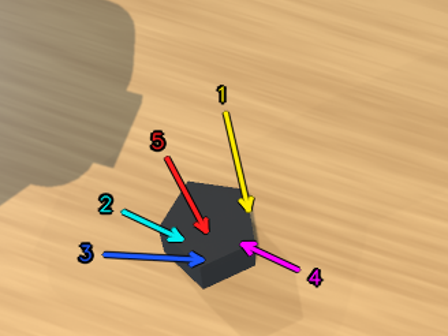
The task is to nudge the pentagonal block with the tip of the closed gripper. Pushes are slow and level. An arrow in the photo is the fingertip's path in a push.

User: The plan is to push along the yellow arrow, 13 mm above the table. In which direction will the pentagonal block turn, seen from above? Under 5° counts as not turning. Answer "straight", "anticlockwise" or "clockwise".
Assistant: clockwise
